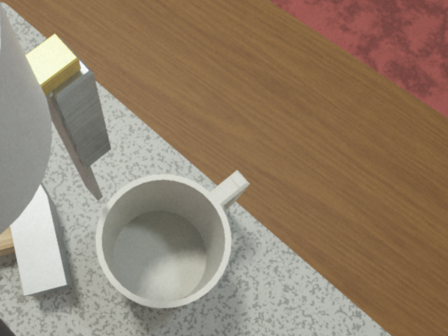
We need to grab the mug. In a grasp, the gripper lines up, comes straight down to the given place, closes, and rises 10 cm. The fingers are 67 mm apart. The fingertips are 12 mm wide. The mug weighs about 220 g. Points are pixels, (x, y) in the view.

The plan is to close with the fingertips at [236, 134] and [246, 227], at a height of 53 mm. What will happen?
It slips out as the fingers close.
